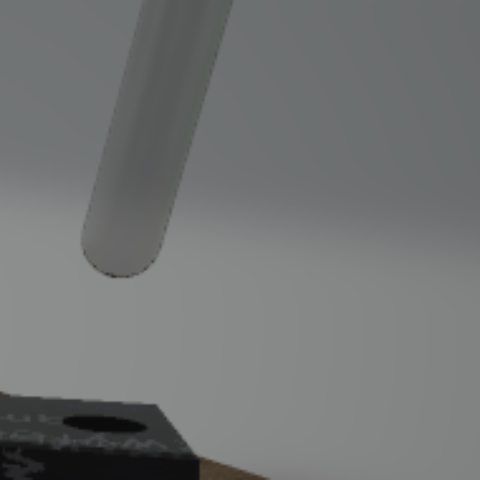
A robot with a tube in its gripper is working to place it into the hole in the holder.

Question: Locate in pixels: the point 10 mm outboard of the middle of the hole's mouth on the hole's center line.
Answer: (107, 364)
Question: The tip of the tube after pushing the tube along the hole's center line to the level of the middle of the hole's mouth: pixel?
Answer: (102, 417)
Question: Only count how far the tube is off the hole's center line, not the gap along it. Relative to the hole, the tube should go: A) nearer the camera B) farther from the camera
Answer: A
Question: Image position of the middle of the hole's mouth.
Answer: (104, 424)
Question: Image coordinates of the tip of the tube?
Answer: (111, 275)
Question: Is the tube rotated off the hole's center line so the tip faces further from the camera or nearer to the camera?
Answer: further
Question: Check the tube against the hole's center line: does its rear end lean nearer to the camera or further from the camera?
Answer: nearer
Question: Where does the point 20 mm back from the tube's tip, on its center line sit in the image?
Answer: (143, 160)
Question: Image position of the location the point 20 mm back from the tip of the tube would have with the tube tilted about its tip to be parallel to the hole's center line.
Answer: (118, 157)
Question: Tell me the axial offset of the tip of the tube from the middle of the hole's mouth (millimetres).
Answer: 24.6
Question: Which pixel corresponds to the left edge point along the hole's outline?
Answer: (61, 420)
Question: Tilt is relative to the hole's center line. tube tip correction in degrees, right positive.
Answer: 12
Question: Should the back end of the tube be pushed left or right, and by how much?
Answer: Left, 12°
